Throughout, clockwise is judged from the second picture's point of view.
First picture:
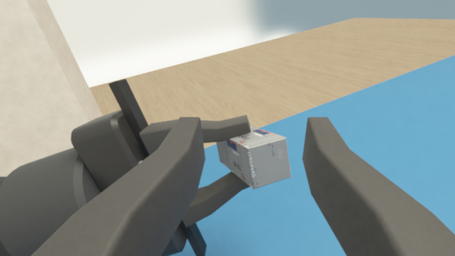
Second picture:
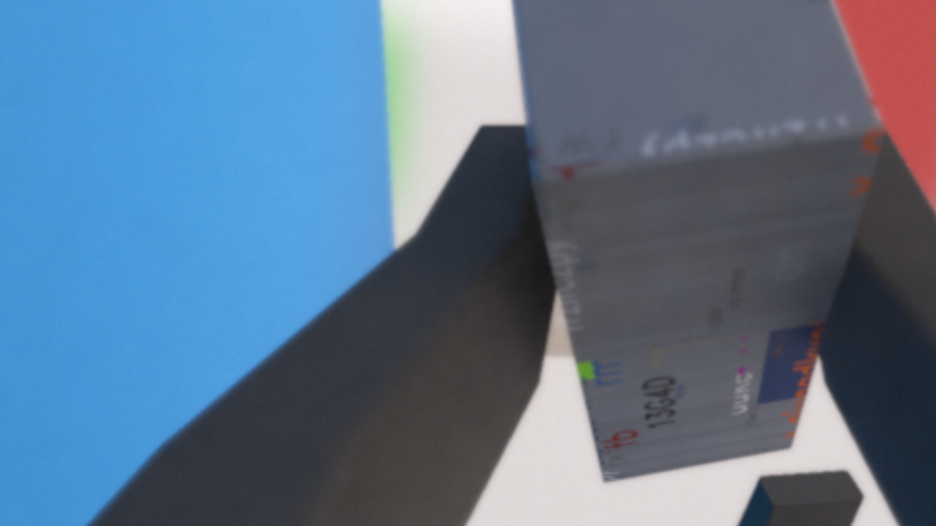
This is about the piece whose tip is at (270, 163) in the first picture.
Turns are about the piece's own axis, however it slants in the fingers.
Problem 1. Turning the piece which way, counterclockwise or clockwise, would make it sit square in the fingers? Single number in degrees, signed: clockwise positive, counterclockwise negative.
11
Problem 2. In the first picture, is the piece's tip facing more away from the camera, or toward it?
toward
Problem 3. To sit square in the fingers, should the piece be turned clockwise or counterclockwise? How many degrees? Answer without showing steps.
clockwise, 11°
